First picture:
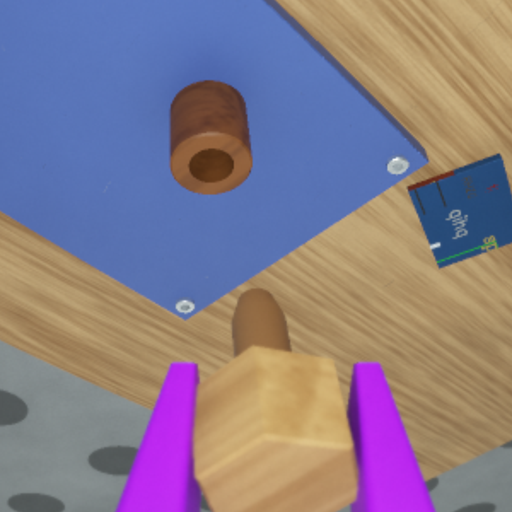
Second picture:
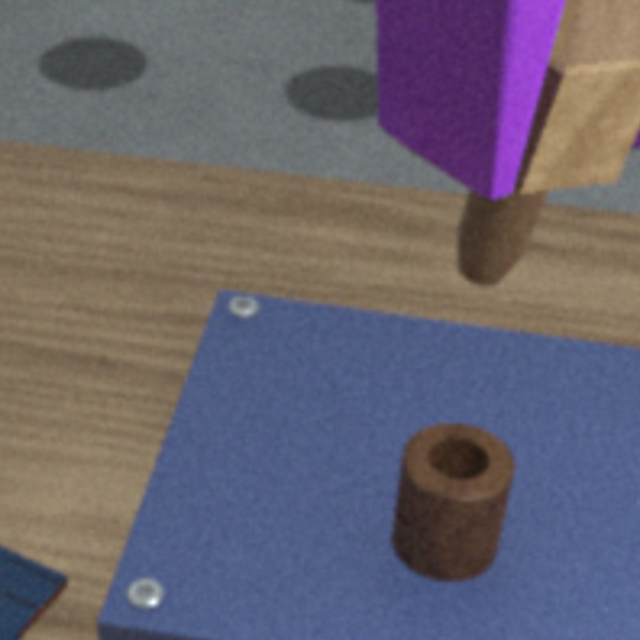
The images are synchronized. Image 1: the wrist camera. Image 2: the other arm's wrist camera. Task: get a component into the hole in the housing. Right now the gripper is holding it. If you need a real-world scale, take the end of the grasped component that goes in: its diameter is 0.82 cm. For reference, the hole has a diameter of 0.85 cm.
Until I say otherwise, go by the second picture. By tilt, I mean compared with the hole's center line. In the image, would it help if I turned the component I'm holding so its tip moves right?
Yes
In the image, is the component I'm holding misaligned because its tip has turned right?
No
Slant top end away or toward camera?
away
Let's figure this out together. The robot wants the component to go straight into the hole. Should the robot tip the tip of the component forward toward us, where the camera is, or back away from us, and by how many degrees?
Forward toward us, 7.6 degrees.
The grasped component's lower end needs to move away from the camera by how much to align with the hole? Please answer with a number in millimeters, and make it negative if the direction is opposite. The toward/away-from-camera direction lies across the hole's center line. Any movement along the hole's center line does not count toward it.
6
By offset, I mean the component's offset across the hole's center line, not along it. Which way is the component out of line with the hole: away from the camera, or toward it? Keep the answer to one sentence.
It is out of line toward the camera.
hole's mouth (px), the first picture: (211,165)
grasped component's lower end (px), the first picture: (255,302)
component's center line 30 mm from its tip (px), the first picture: (277,456)
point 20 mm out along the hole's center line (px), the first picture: (216,244)
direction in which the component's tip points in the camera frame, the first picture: [-0.11, -0.58, 0.81]
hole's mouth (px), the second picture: (458,458)
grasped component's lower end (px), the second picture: (481,269)
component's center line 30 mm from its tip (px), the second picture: (559,50)
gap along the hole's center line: 35 mm
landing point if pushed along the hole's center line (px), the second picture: (445,487)
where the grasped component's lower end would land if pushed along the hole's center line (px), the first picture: (239,151)
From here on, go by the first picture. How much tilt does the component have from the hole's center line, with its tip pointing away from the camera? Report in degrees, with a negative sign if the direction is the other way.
10.9
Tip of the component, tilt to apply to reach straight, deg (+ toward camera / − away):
10.9°
